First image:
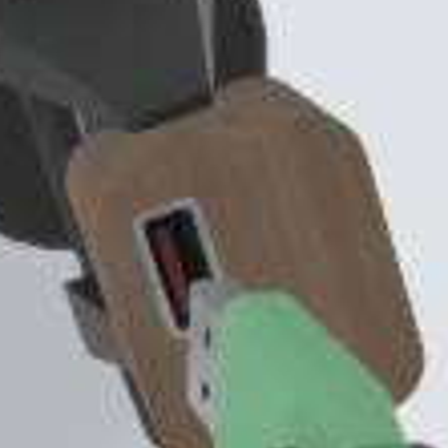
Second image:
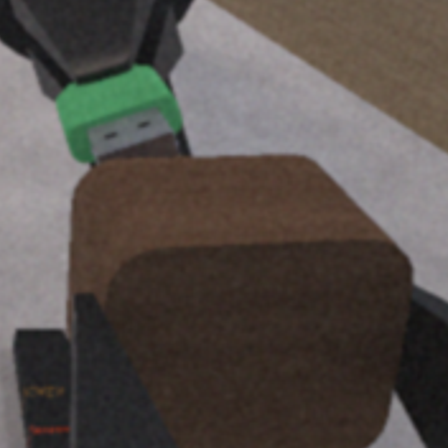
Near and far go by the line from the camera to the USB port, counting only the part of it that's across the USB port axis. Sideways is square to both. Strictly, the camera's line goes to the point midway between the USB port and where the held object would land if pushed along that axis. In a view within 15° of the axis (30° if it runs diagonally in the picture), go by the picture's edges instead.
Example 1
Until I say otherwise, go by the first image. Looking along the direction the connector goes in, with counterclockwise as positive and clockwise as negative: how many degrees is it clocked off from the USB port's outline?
-19°
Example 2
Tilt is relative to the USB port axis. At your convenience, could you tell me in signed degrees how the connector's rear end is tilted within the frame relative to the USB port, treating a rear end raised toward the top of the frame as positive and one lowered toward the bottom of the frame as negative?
-2°
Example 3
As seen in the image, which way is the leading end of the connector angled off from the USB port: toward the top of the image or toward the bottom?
top
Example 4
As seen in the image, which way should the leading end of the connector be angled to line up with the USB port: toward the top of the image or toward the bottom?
bottom
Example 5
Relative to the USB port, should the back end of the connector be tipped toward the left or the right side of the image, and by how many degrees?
Toward the left side, 5 degrees
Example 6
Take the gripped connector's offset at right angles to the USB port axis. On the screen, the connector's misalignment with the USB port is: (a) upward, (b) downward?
(b) downward
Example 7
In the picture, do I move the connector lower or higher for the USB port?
Move it higher in the picture.
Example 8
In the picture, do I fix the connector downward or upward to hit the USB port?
Fix it upward in the picture.
